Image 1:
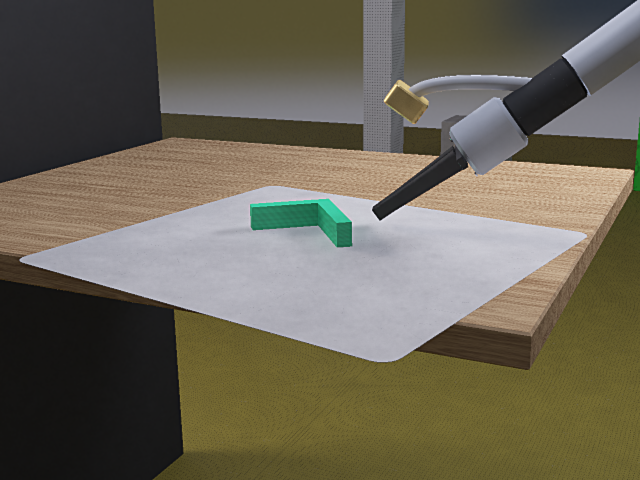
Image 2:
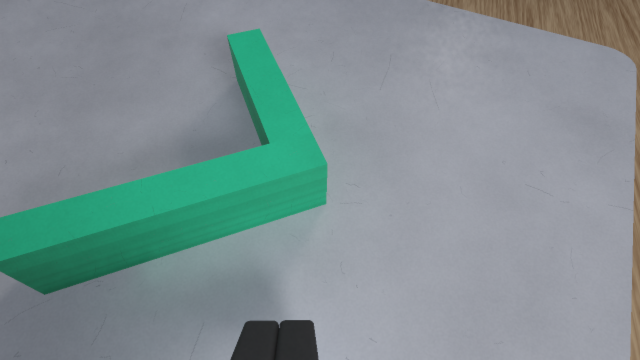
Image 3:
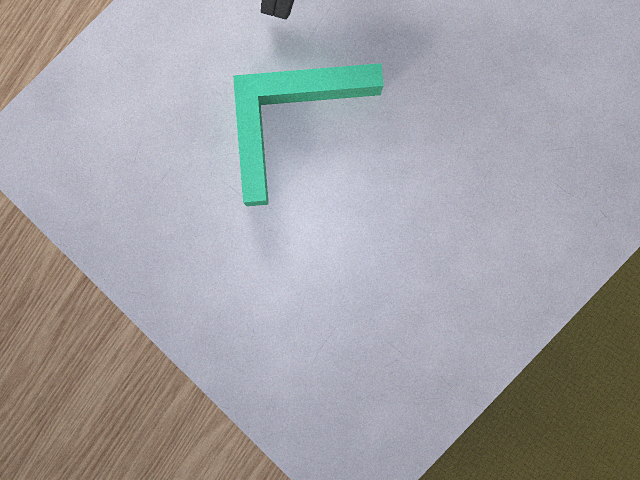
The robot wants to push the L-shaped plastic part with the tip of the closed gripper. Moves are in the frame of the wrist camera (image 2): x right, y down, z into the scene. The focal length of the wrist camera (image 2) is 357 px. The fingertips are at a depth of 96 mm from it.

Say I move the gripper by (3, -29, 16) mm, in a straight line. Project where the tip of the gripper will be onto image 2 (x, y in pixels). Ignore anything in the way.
(294, 227)

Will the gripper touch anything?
No.

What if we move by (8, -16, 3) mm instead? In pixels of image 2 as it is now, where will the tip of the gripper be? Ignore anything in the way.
(310, 280)
